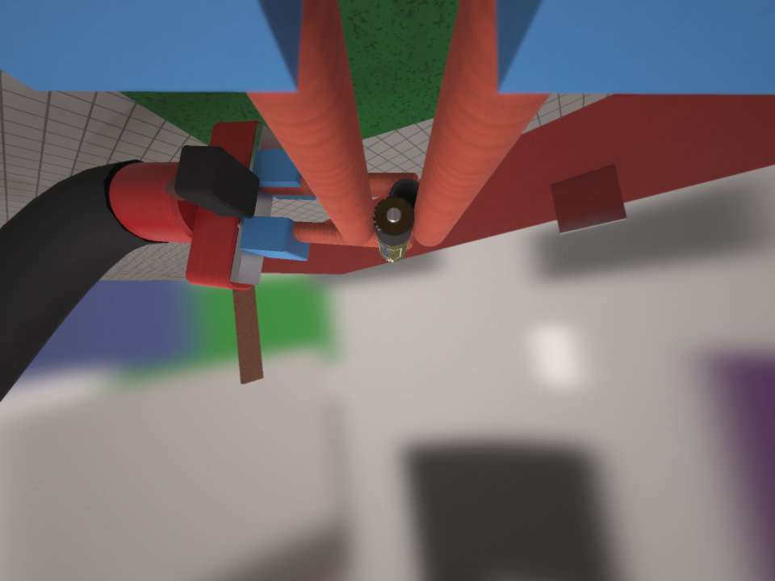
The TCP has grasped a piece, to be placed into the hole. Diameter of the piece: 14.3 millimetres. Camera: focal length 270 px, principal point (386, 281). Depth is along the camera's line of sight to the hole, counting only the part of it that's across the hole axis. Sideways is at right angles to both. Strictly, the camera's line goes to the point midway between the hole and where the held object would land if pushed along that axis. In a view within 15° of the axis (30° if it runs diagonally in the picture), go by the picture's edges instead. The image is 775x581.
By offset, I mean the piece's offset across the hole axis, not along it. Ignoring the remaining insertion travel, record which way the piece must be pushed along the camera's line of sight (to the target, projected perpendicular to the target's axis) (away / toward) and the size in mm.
Away, 29.8 mm
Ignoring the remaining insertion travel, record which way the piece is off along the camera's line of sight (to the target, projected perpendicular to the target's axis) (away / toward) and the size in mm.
Toward, 29.8 mm
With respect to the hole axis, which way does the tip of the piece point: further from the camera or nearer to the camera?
further
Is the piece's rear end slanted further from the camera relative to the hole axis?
no
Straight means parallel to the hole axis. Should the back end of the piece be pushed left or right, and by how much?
Right, 7.5°
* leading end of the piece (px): (393, 248)
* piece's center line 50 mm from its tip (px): (393, 215)
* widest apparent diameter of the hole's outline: 31 px
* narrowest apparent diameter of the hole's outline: 29 px
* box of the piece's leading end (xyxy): [379, 235, 406, 262]
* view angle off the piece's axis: 12.9°
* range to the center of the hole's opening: 15.5 cm
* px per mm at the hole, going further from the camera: 1.7
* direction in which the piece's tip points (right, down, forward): [0.02, 0.10, 0.99]
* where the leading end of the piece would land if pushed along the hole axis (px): (392, 249)
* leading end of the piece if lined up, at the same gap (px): (409, 196)
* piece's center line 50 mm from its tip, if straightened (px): (416, 215)
